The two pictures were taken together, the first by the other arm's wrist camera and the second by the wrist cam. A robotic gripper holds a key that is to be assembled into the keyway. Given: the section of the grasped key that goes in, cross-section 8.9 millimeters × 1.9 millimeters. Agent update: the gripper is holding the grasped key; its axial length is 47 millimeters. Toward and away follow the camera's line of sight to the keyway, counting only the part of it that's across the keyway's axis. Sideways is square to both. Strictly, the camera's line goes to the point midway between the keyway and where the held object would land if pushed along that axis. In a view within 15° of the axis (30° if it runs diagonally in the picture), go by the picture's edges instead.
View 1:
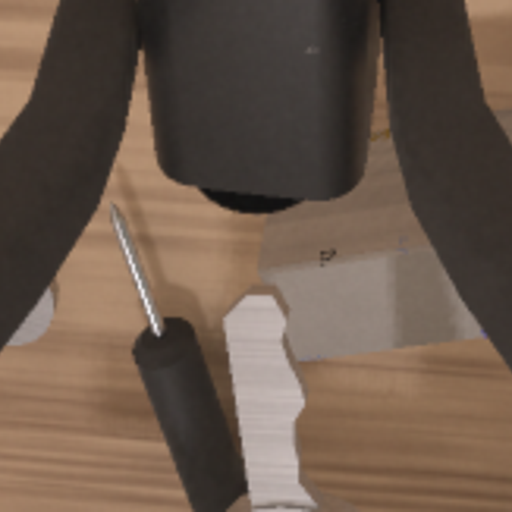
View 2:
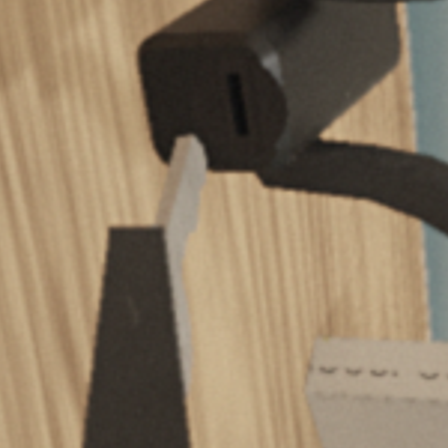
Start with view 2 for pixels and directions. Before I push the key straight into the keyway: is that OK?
Not yet. Swing the key's back end 18 degrees up in the image and 11 degrees away from the camera, pivoting on its leading end. Shift the key 2 mm up in the image and 3 mm away from the camera. Then guide it straight in.

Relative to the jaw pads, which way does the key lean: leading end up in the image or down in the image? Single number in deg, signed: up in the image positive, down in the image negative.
+5

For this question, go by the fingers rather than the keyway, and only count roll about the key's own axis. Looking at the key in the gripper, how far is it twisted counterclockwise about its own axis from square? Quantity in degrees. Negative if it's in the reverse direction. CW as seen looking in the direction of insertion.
+14
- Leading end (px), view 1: (262, 289)
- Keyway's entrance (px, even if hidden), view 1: (259, 151)
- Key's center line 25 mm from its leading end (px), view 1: (289, 486)
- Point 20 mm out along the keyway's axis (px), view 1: (266, 272)
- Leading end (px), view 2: (196, 155)
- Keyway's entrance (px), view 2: (237, 104)
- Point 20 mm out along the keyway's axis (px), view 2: (167, 159)
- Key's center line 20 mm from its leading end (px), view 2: (174, 239)
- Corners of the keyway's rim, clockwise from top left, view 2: (225, 73), (239, 73), (249, 135), (236, 135)
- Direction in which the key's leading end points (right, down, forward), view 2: [0.23, -0.53, 0.81]
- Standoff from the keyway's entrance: 18 mm
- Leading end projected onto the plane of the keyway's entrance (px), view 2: (259, 105)
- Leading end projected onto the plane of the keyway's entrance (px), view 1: (255, 177)

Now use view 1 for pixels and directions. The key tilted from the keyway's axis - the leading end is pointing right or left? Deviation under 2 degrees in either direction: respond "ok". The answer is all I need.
Left
